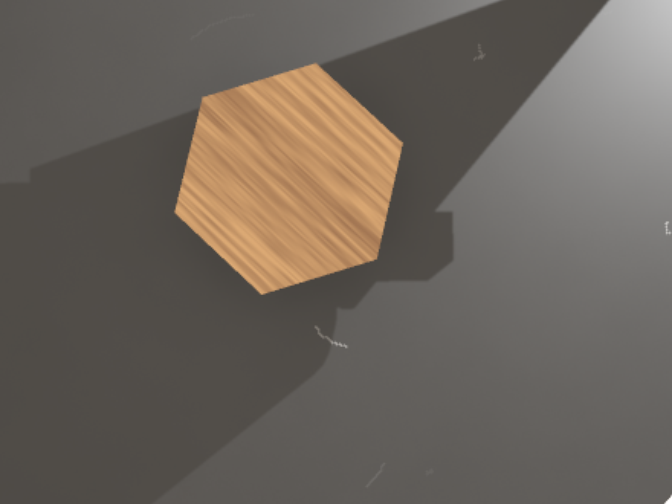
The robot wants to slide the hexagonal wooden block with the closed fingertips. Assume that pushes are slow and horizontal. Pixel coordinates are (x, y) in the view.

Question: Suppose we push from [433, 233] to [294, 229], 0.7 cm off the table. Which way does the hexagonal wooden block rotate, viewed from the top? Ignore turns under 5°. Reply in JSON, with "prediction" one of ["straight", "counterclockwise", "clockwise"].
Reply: {"prediction": "clockwise"}
